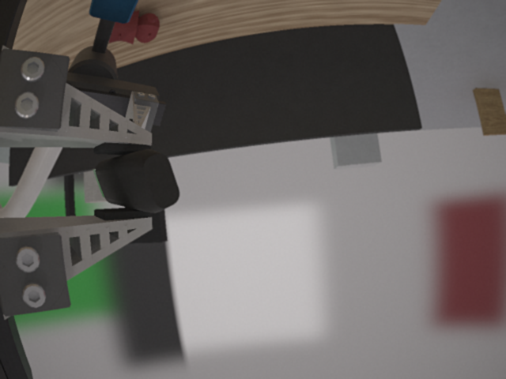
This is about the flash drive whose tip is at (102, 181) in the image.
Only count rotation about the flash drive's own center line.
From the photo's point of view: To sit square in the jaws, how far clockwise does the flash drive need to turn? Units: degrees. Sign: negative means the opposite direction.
22
